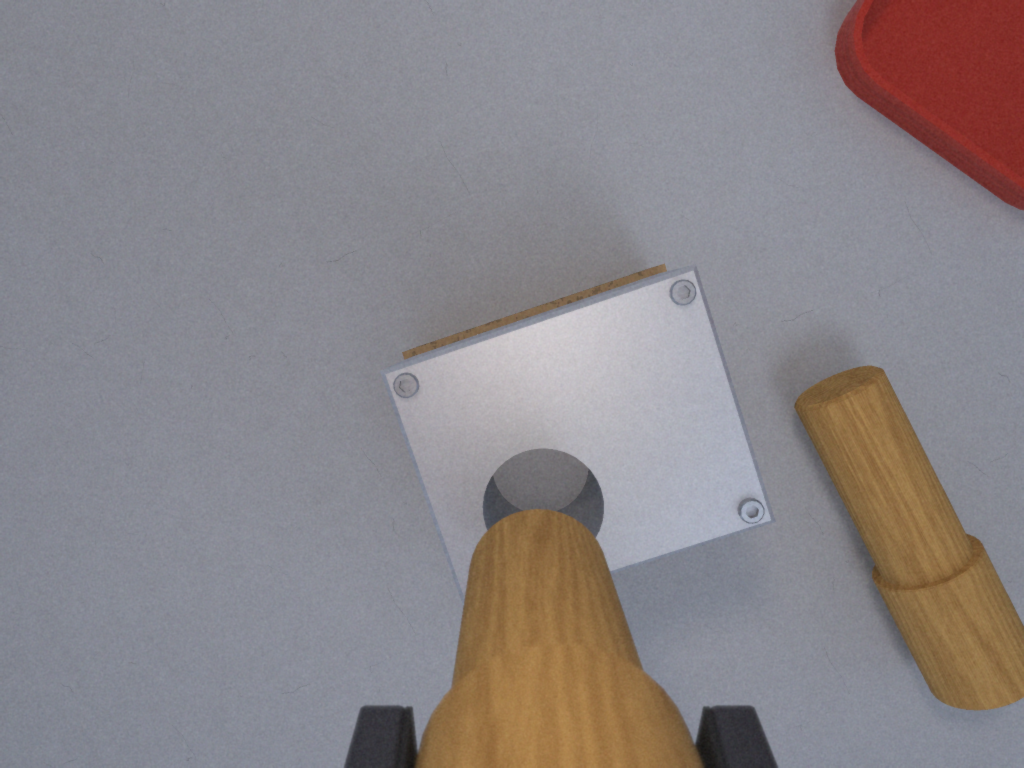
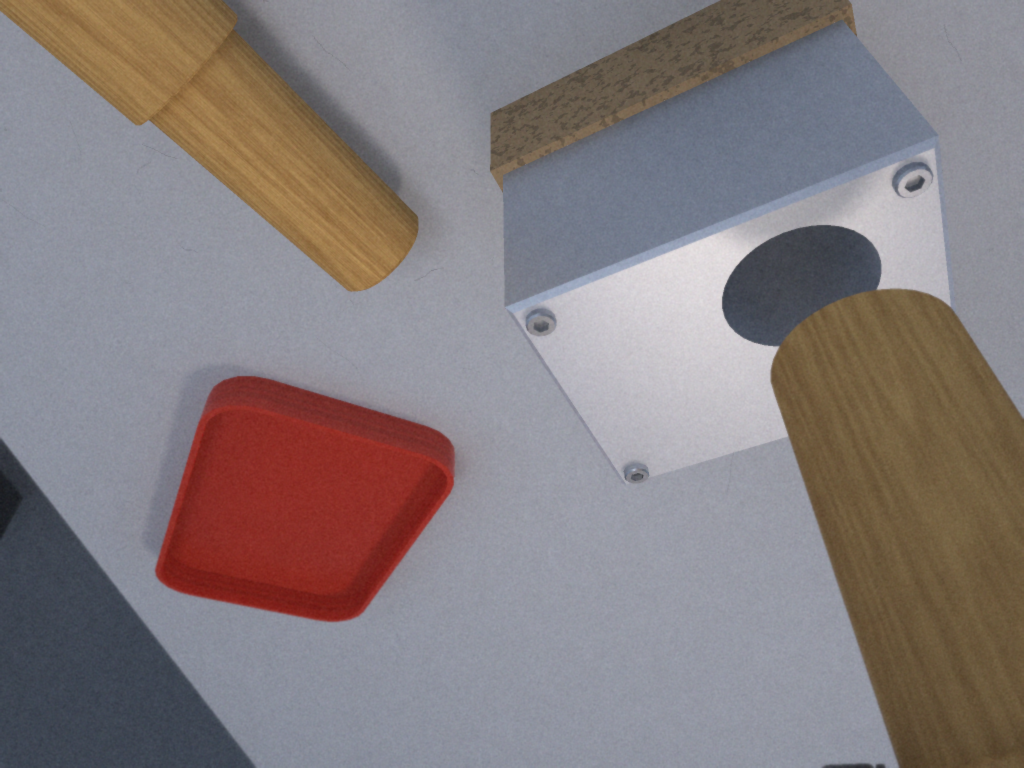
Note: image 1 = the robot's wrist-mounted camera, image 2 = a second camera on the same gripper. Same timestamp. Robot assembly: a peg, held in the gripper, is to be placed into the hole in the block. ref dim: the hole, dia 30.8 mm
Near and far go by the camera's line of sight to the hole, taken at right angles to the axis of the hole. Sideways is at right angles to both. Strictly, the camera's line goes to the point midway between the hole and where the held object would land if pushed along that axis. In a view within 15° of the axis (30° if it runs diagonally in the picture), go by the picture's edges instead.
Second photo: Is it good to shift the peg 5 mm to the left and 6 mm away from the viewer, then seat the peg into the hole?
No. Swing the peg's back end 2° away from the viewer, pivoting on its leading end. Then make that move, and guide it straight in.
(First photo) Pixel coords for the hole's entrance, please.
(543, 508)
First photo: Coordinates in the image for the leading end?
(537, 573)
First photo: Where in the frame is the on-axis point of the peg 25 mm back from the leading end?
(542, 624)
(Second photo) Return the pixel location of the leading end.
(861, 355)
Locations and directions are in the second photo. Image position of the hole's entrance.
(800, 290)
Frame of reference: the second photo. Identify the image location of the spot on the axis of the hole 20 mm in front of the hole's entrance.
(831, 360)
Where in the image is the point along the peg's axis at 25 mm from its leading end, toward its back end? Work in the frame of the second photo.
(916, 472)
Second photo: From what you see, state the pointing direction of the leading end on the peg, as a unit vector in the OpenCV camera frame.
[0.01, -0.70, 0.71]
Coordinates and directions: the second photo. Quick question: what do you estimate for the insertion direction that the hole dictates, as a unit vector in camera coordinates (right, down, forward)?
[-0.02, -0.72, 0.69]
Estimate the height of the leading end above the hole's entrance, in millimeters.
27
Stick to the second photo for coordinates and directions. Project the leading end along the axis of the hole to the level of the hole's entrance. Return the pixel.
(814, 259)
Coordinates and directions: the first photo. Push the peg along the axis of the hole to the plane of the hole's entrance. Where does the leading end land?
(536, 536)
